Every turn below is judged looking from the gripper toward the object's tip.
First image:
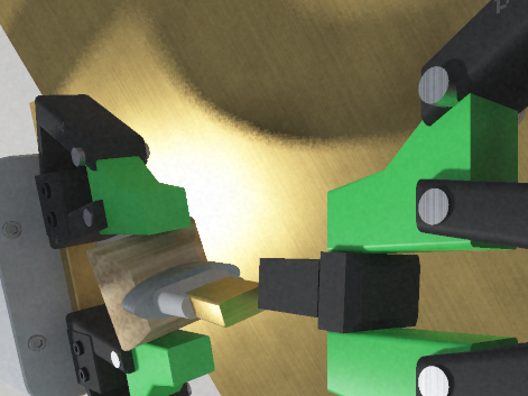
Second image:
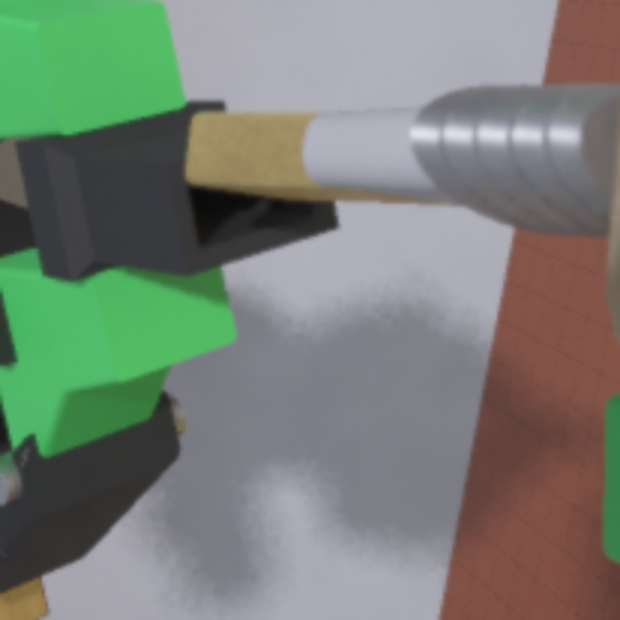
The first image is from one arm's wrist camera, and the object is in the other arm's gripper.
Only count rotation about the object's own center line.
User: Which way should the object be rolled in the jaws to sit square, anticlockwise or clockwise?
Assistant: Anticlockwise

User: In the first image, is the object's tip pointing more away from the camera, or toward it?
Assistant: Toward

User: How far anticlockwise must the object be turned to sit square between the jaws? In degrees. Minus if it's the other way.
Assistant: 9
